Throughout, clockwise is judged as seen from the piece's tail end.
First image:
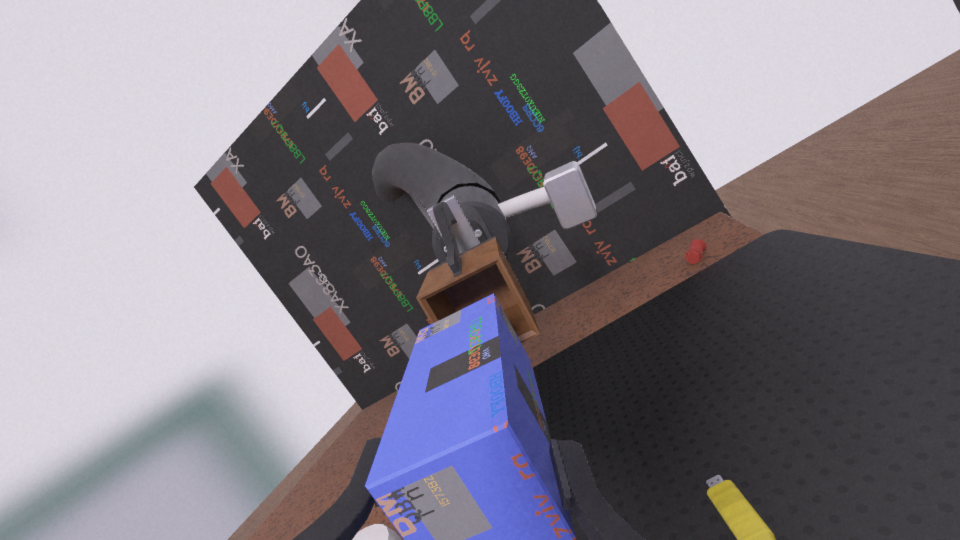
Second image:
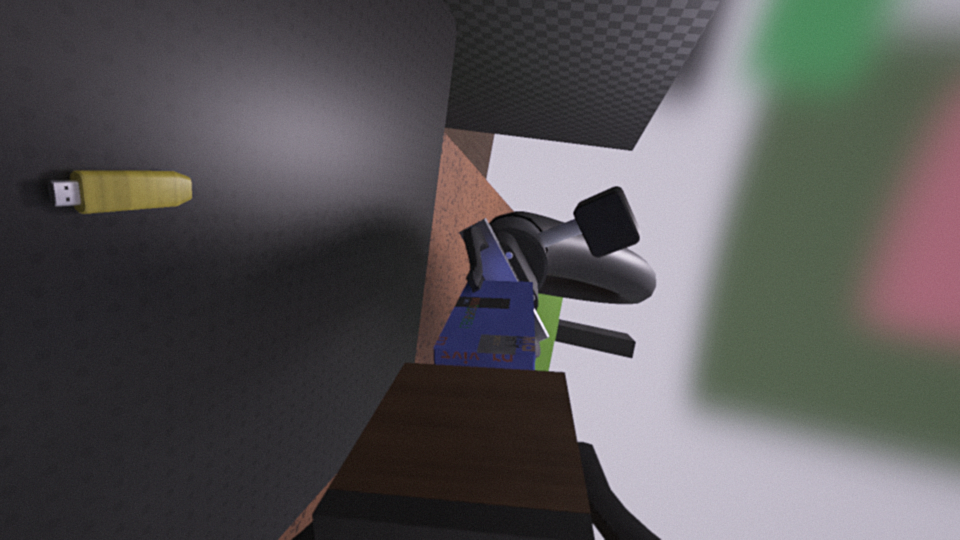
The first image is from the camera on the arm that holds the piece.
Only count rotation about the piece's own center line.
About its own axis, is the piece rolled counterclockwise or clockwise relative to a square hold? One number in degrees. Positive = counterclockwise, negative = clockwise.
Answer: 29
